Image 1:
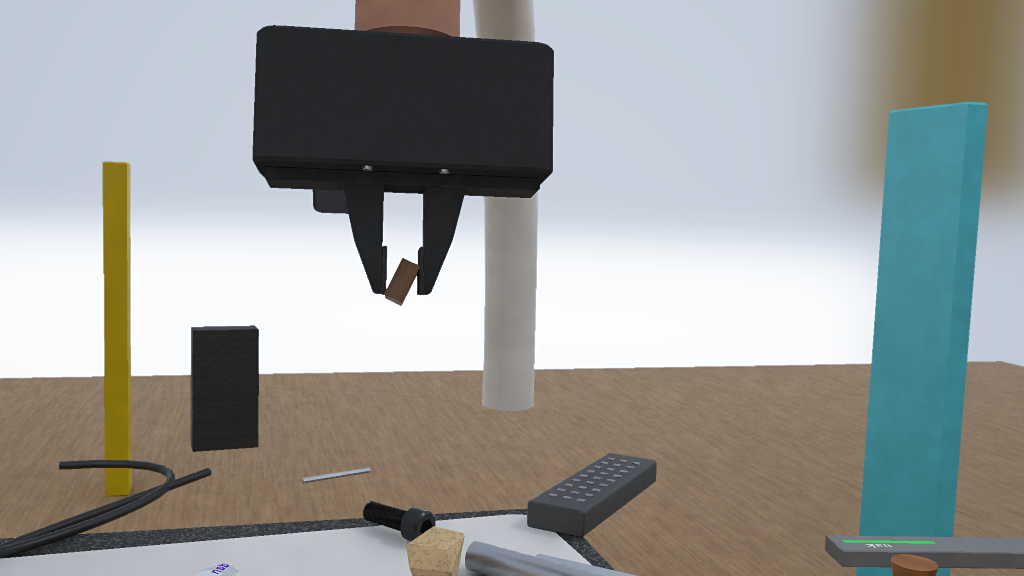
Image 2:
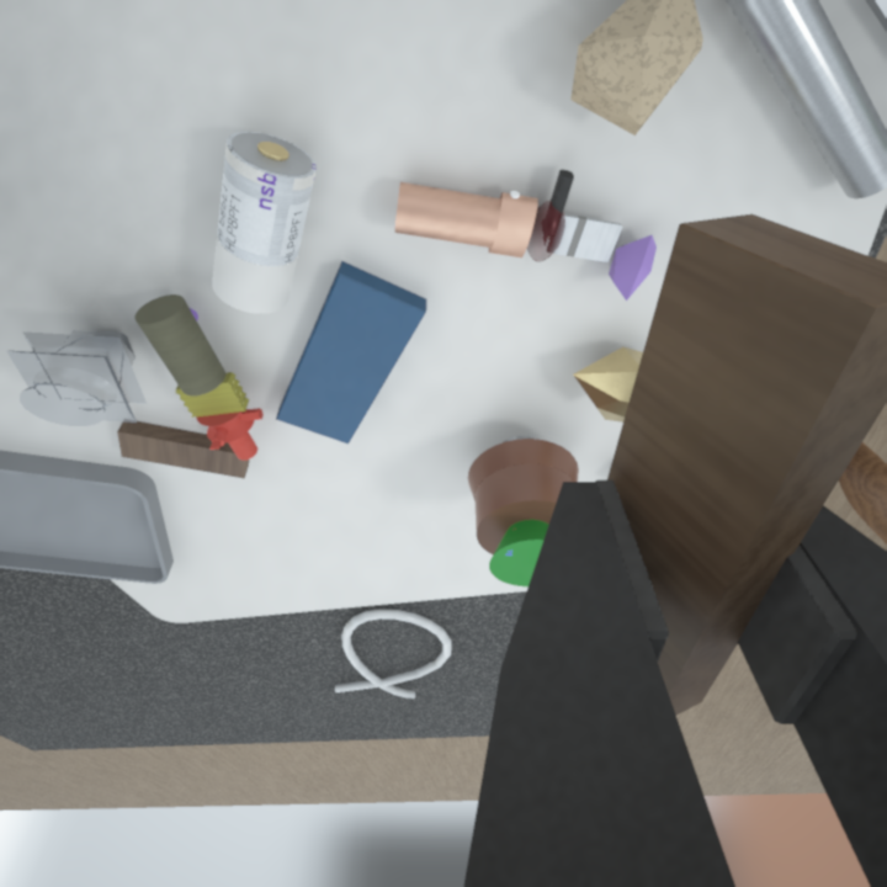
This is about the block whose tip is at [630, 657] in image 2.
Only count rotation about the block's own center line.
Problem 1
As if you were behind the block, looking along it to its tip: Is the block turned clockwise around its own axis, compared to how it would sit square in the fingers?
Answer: no
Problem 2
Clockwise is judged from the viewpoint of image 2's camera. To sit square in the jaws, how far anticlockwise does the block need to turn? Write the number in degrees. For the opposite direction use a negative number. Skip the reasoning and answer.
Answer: -25
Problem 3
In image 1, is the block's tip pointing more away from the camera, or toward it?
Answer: toward
